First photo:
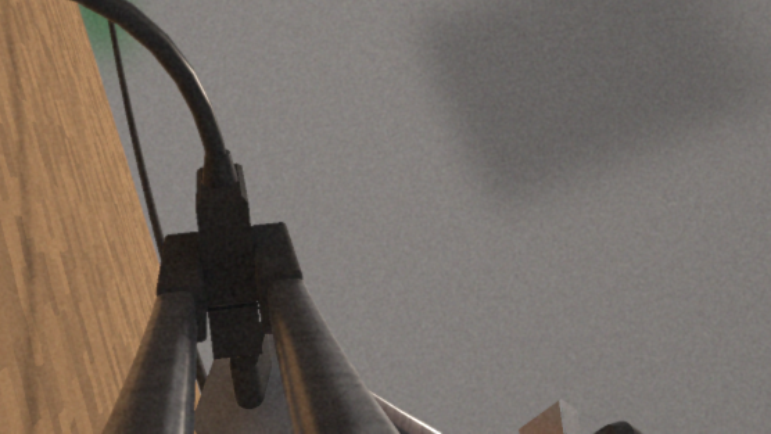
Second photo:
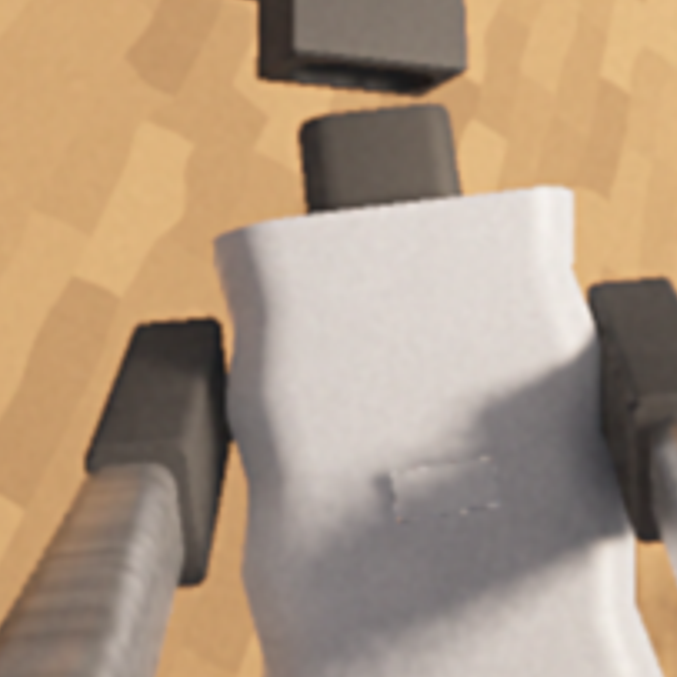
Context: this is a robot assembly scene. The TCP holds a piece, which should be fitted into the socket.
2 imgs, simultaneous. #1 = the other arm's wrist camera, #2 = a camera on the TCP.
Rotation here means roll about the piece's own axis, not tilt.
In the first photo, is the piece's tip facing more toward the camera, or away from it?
toward
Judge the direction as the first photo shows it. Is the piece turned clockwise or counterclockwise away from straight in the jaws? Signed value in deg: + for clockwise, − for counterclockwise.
-9
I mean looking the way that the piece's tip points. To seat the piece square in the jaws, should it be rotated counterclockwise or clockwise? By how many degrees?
counterclockwise, 9°
